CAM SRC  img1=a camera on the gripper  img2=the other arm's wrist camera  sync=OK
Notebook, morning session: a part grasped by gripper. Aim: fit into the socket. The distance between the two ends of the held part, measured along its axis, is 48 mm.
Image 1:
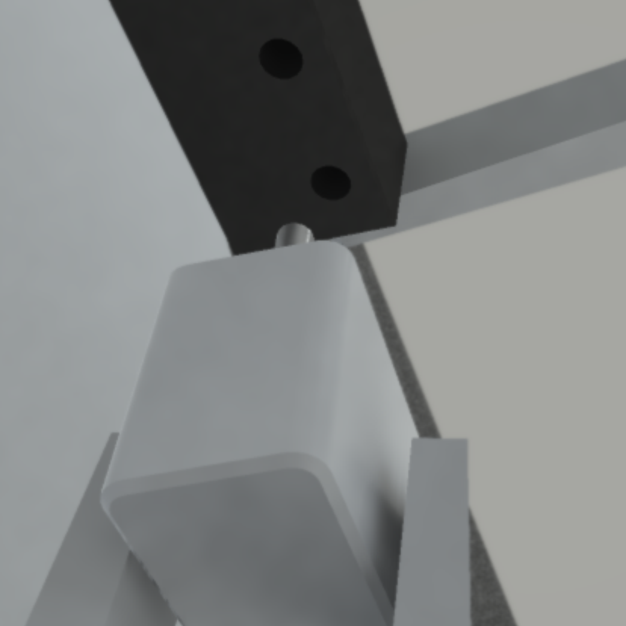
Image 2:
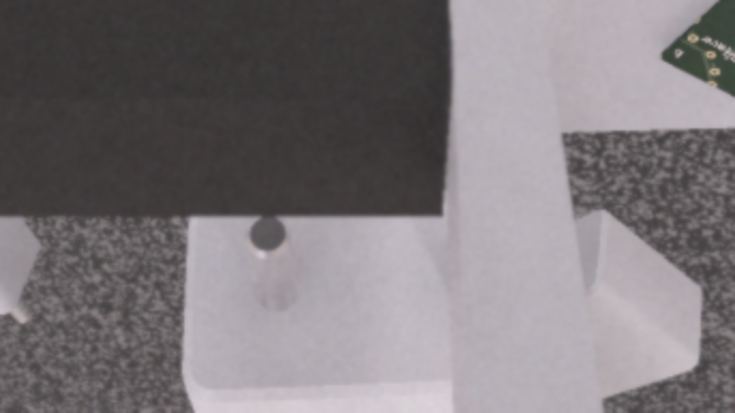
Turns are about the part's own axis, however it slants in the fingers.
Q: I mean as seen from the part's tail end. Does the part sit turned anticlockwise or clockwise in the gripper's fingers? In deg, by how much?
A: Anticlockwise, 12°
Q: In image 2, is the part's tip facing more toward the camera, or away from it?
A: Toward
